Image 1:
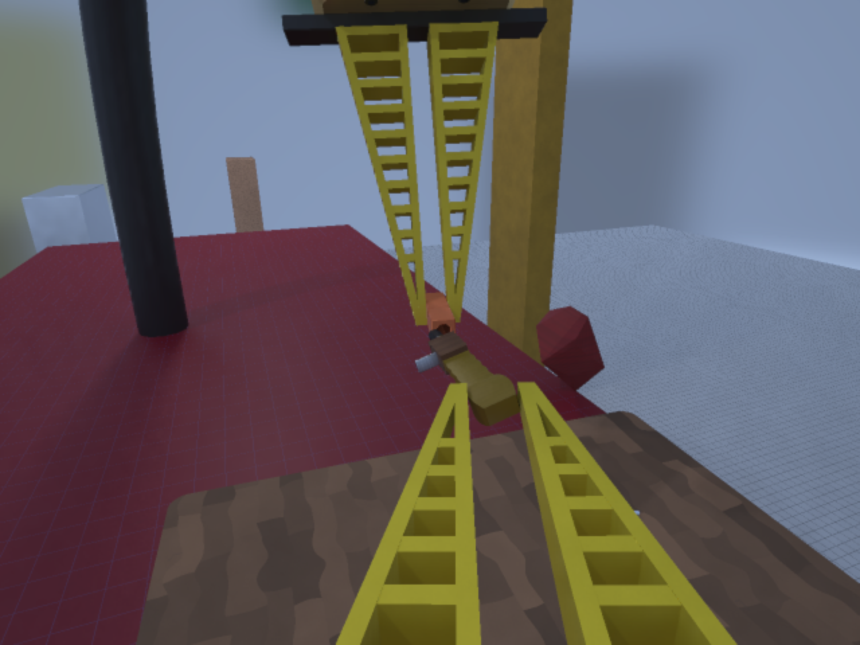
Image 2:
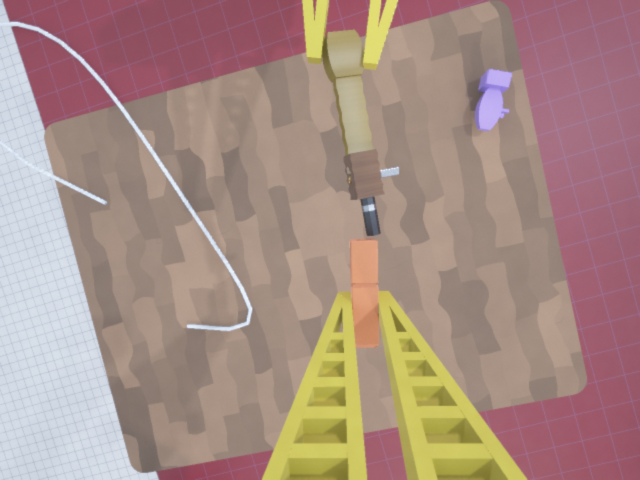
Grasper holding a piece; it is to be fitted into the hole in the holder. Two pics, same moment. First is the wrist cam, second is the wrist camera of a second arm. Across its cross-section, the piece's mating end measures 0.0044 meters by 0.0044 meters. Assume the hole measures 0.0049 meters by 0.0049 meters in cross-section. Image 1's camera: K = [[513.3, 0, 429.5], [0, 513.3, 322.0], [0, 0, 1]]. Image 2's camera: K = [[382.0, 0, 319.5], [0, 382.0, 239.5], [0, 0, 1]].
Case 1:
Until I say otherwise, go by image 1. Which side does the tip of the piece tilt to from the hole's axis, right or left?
left

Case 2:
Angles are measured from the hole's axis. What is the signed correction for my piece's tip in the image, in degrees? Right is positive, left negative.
10°
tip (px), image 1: [434, 335]
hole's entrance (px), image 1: [443, 330]
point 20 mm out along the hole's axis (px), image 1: [451, 352]
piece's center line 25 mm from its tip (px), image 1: [455, 357]
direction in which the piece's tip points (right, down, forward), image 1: [-0.25, -0.26, 0.93]
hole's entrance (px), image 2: [363, 239]
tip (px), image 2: [373, 234]
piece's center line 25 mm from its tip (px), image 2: [360, 159]
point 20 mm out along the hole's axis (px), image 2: [362, 178]
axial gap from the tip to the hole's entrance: 1.5 mm
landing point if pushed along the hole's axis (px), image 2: [373, 239]
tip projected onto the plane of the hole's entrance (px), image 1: [433, 333]
